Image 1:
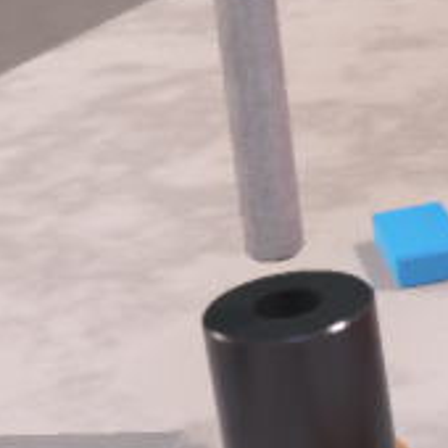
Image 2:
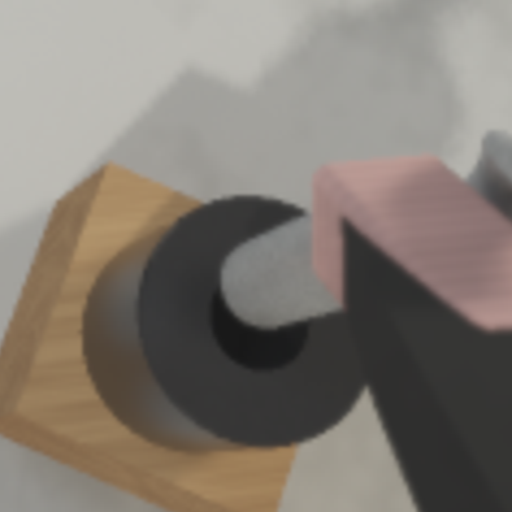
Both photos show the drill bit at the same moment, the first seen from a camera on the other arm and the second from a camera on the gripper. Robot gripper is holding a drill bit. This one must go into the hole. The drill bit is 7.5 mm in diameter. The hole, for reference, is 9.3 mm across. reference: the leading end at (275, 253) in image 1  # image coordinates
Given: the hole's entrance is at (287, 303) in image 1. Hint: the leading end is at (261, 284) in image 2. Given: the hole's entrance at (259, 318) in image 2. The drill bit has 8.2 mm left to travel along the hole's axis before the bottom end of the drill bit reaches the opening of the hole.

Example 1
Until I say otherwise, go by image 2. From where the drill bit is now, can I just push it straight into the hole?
No. Swing the drill bit's back end 3° away from the viewer, pivoting on its leading end. Shift the drill bit 3 mm toward the bottom of the picture and 1 mm away from the viewer. Then guide it straight in.
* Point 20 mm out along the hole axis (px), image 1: (264, 156)
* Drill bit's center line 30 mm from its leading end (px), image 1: (247, 22)
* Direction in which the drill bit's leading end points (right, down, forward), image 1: [0.10, 0.96, 0.25]
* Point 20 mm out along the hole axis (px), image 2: (329, 298)
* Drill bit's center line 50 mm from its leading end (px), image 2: (456, 213)
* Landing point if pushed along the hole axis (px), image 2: (236, 293)
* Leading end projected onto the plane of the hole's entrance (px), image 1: (284, 313)
